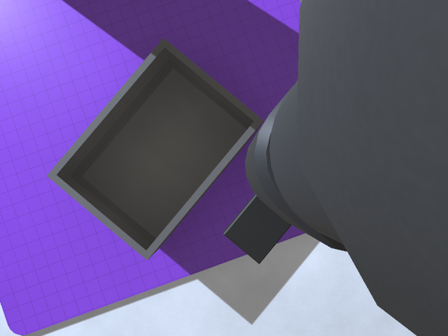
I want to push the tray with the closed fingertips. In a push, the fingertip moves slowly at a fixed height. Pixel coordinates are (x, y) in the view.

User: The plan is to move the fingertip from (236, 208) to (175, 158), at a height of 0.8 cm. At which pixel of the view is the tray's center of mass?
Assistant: (162, 152)

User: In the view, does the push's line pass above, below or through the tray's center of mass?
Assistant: Through it

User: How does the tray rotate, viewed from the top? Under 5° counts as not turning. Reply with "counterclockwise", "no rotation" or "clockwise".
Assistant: no rotation
